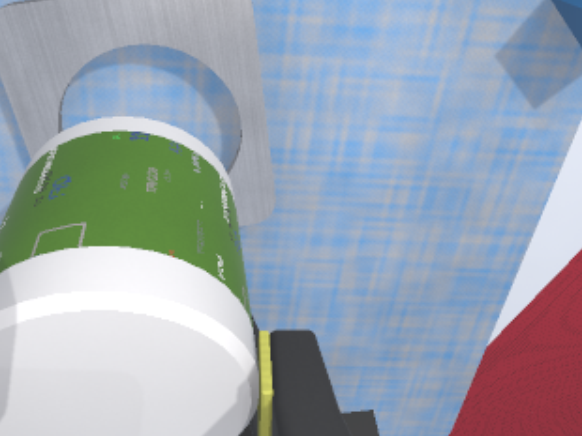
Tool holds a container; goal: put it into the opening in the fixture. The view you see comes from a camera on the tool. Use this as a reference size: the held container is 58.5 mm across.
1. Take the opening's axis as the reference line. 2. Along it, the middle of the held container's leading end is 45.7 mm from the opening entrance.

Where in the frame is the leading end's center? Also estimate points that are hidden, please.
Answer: [130, 204]
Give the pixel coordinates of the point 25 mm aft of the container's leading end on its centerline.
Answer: [122, 267]
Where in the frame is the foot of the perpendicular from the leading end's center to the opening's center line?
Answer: [132, 204]
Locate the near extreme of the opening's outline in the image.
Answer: [173, 48]
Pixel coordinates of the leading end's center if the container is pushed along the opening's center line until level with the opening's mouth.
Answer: [149, 133]
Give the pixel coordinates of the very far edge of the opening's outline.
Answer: [131, 206]
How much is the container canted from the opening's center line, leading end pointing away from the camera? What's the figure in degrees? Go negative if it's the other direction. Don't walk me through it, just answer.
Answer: -3
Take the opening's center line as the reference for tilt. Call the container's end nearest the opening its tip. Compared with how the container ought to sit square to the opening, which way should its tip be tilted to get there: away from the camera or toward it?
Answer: Away from the camera
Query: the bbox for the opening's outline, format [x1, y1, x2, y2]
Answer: [58, 44, 241, 209]
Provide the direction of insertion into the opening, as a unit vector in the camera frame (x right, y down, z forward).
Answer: [-0.04, -0.48, 0.88]
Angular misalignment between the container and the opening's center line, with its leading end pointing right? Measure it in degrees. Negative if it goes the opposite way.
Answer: -4
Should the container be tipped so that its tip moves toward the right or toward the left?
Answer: Its tip should move toward the right.
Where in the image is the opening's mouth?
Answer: [150, 133]
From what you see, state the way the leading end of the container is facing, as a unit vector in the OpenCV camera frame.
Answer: [-0.10, -0.53, 0.84]
